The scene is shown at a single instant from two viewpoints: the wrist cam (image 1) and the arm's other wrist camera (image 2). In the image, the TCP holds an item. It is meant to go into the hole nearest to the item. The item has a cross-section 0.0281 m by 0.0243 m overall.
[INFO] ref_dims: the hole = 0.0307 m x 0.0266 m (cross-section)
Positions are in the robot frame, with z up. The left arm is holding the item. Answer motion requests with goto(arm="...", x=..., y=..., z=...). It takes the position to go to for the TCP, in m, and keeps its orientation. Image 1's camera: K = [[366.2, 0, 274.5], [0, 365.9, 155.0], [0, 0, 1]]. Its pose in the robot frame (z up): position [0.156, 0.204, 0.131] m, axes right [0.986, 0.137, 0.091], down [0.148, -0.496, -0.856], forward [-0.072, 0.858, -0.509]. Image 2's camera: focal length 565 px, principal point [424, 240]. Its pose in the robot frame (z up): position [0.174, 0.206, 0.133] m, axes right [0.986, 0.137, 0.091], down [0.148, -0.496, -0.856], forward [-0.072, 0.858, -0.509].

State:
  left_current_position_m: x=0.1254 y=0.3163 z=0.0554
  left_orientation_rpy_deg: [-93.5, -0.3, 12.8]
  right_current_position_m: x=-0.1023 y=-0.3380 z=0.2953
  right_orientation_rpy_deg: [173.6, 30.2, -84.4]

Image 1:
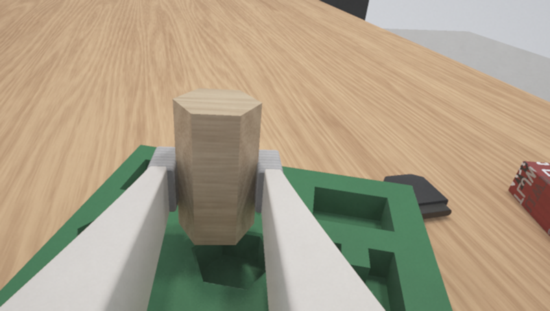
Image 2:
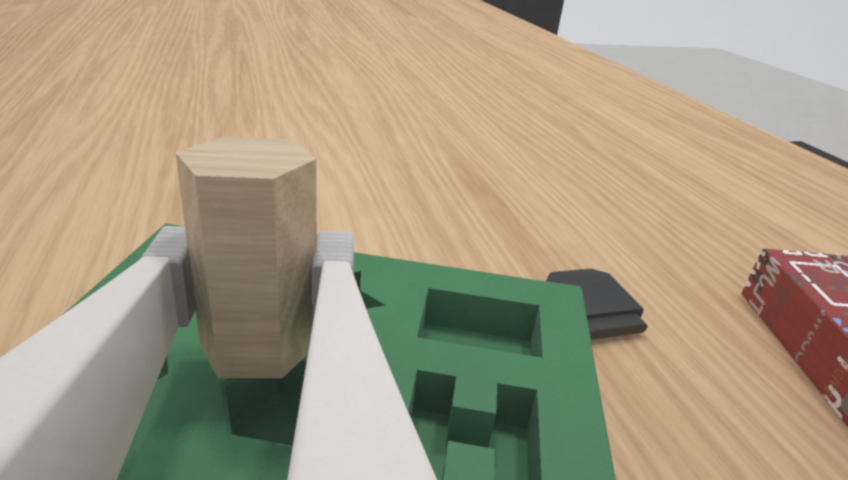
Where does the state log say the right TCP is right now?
x=-0.1023 y=-0.3380 z=0.2953
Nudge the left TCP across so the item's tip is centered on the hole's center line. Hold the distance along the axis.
goto(arm="left", x=0.1336, y=0.3107, z=0.0554)
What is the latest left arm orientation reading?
[-93.5, -0.3, 12.8]
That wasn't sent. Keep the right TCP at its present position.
goto(arm="right", x=-0.1023, y=-0.3380, z=0.2953)
